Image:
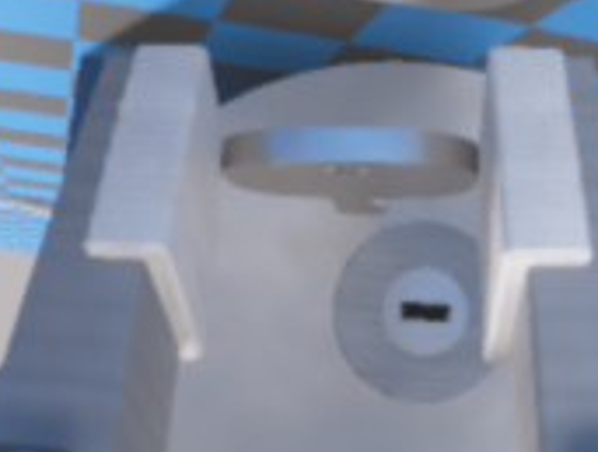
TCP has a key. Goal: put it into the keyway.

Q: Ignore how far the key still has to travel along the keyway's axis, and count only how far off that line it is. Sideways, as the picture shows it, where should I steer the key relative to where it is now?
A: Further right

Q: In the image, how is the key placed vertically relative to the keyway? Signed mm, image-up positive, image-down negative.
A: +15.2 mm

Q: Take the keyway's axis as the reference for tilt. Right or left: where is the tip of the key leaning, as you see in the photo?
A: right

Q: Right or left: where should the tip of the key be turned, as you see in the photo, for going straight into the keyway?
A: left

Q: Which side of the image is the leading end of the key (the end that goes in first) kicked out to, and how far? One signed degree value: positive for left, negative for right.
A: -14°
